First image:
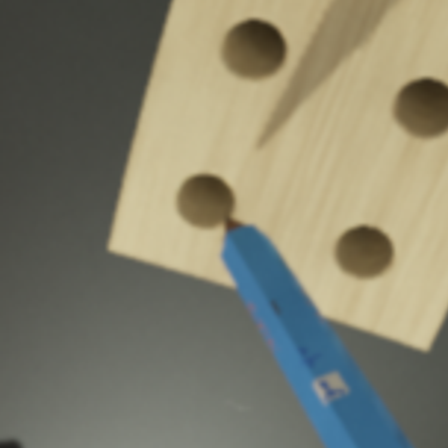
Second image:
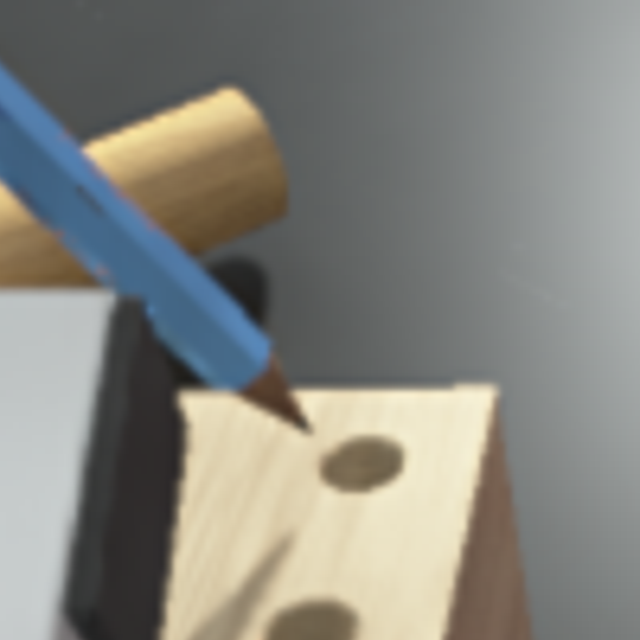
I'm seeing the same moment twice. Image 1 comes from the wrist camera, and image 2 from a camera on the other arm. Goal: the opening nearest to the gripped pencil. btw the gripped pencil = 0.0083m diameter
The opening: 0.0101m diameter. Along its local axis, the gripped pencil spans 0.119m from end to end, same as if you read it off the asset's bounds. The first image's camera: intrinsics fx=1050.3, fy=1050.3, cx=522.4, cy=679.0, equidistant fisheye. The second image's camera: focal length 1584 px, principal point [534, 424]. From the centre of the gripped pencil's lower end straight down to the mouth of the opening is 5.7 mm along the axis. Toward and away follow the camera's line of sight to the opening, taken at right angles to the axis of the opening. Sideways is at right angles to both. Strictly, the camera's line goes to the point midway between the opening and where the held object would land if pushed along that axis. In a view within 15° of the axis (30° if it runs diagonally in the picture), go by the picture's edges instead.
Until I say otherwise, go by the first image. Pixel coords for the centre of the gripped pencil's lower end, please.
[227, 218]
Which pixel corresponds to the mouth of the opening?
[205, 200]
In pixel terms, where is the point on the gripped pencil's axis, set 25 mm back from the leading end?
[264, 278]
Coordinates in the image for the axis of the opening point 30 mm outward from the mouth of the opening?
[155, 289]
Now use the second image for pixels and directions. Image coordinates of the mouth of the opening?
[361, 463]
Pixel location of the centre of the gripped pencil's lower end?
[310, 432]
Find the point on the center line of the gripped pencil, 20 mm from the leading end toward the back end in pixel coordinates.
[202, 325]
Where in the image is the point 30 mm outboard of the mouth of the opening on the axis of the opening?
[314, 248]
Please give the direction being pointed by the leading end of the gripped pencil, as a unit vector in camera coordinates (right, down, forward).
[0.50, 0.58, 0.64]
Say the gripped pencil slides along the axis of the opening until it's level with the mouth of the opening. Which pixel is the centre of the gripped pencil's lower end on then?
[319, 470]
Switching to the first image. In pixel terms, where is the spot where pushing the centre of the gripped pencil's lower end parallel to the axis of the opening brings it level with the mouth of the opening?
[235, 204]
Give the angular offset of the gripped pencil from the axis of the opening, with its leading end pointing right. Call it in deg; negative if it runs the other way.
-20
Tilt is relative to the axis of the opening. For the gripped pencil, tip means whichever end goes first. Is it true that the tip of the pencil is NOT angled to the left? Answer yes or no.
no
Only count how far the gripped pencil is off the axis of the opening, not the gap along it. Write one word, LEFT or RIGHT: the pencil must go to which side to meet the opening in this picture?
LEFT
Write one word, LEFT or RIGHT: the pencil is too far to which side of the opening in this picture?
RIGHT
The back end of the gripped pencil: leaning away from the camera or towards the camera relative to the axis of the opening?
Towards
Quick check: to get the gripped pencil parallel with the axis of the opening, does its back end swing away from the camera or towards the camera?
Away
